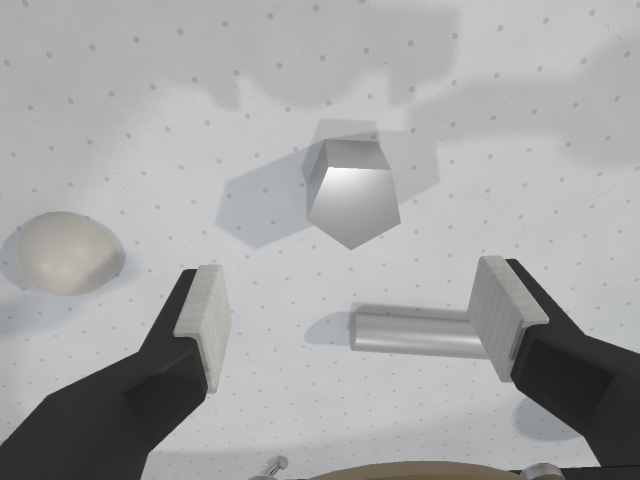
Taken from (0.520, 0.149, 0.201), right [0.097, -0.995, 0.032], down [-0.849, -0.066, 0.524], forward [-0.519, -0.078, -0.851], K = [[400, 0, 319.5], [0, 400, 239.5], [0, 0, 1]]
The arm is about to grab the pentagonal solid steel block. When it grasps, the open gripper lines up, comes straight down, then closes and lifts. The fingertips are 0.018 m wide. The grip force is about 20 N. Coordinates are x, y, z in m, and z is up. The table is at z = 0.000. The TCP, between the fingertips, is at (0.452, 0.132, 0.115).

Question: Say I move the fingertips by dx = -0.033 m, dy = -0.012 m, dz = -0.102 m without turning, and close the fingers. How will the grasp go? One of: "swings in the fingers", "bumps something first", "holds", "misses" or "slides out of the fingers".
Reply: slides out of the fingers

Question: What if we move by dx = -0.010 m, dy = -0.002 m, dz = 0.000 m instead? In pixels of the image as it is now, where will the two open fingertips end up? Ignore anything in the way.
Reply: (235, 322) and (467, 314)

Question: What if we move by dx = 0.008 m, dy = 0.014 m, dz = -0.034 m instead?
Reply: (202, 209) and (403, 203)

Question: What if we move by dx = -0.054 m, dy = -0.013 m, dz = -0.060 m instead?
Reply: (279, 303) and (420, 298)
